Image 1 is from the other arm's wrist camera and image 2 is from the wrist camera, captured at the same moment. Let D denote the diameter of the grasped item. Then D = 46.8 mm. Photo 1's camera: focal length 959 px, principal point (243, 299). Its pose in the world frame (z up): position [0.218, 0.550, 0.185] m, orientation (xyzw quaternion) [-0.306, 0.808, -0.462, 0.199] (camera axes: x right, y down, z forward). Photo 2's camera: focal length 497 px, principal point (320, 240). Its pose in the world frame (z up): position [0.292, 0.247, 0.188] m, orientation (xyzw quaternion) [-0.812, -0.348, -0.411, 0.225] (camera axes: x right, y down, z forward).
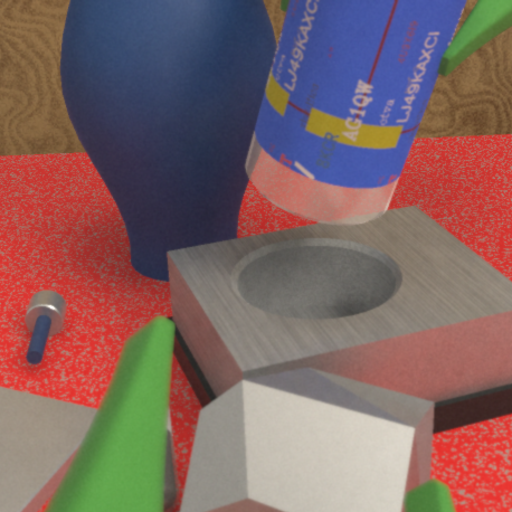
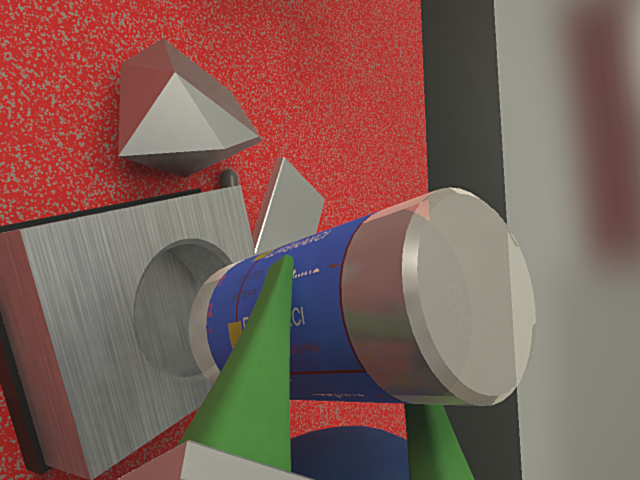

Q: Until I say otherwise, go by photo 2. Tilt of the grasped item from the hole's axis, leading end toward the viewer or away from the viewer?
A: Away
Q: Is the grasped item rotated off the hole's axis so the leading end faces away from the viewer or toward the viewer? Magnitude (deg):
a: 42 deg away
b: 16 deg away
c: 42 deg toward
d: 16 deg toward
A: b
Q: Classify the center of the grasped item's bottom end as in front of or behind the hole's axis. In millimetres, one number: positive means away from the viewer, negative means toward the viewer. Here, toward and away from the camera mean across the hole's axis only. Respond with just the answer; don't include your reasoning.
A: 0
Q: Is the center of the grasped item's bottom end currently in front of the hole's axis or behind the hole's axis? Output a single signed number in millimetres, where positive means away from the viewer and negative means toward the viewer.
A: 0
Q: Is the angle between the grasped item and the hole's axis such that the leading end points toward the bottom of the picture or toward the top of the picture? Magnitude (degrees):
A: Down, 6 deg
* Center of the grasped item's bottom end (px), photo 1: (316, 186)
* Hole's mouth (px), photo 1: (315, 275)
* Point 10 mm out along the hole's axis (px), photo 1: (315, 247)
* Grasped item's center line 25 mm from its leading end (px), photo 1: (339, 115)
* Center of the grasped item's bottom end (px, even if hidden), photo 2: (248, 328)
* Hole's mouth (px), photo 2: (195, 309)
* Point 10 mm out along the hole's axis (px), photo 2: (213, 309)
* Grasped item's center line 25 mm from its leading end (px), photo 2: (289, 322)
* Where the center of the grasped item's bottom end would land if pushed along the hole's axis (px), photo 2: (194, 327)
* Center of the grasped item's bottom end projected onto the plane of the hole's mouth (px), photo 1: (316, 265)
